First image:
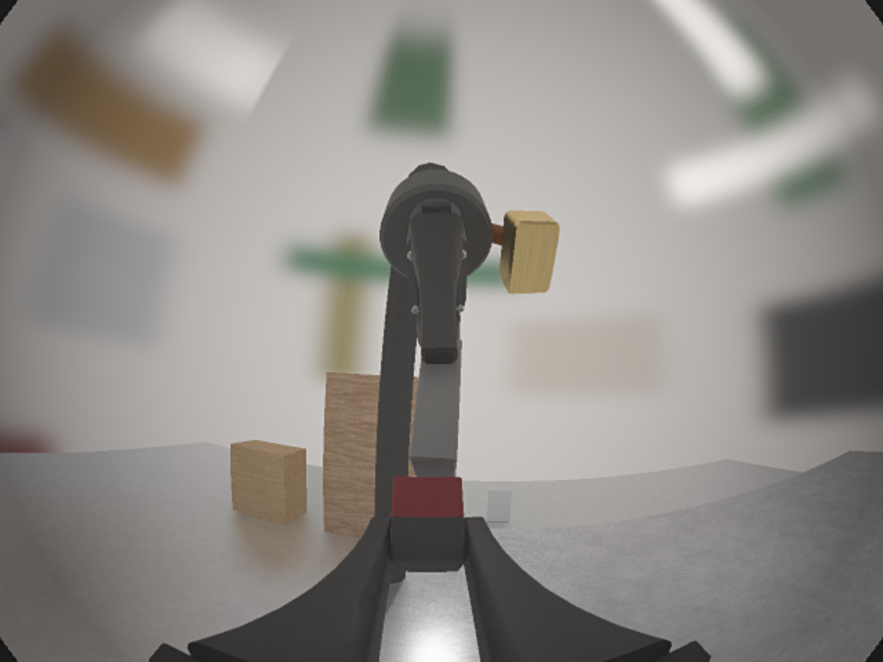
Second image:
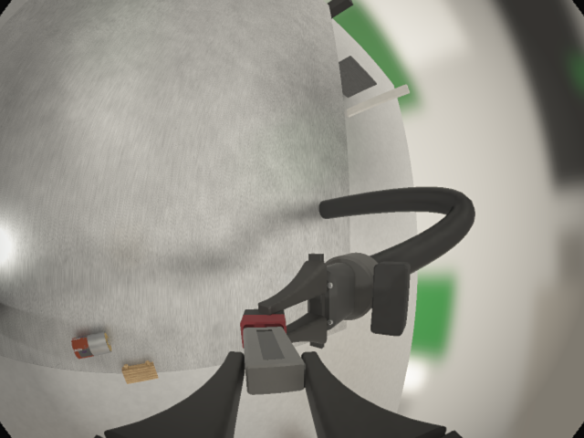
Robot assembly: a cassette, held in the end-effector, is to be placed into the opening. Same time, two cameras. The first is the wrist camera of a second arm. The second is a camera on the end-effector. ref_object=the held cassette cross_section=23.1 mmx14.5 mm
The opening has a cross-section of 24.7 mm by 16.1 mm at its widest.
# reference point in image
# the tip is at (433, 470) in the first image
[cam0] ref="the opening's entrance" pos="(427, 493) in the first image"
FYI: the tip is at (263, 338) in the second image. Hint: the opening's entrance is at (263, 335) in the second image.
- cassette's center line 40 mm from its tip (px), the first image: (441, 369)
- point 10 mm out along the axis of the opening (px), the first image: (427, 465)
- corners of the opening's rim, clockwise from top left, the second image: (242, 324), (283, 323), (284, 345), (245, 346)
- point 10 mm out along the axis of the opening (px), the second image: (263, 342)
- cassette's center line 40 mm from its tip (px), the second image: (273, 371)
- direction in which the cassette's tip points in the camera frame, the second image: [-0.22, 0.16, 0.96]
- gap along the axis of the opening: 8.1 mm
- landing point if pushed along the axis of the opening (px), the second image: (263, 332)
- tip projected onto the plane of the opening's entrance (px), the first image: (434, 493)
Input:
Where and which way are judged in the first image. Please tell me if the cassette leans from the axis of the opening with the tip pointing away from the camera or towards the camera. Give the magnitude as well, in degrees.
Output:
away, 8°
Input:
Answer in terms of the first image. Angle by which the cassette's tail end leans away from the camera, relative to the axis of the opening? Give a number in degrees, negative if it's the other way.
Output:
-8
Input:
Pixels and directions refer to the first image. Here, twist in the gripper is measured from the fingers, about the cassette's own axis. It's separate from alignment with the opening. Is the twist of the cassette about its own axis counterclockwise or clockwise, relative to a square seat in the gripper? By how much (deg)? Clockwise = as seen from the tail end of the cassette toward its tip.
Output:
0°
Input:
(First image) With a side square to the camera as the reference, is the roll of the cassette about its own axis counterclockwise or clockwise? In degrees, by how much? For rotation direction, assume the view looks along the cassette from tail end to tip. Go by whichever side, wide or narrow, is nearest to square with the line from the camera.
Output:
clockwise, 3°
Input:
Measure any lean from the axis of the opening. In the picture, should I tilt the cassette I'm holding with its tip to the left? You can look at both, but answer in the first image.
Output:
No
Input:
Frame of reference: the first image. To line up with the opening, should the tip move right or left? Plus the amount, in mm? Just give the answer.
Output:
left, 2.1 mm
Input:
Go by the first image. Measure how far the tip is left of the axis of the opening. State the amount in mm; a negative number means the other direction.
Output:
-2.1
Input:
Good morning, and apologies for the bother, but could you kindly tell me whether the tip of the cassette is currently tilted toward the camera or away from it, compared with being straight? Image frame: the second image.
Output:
Away
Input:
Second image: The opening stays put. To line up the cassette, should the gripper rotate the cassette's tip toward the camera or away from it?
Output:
Rotate the tip 6° toward the camera.
